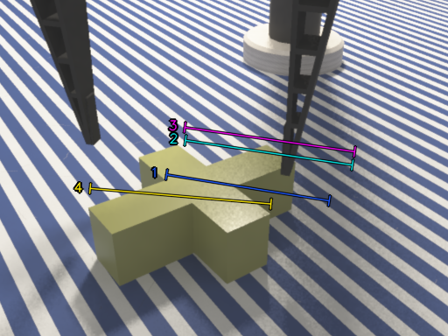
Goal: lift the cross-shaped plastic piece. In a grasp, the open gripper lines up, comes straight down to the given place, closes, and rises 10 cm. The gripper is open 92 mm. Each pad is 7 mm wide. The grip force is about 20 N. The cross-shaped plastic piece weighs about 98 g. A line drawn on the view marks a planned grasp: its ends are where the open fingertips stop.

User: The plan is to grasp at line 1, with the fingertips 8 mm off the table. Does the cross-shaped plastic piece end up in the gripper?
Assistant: No
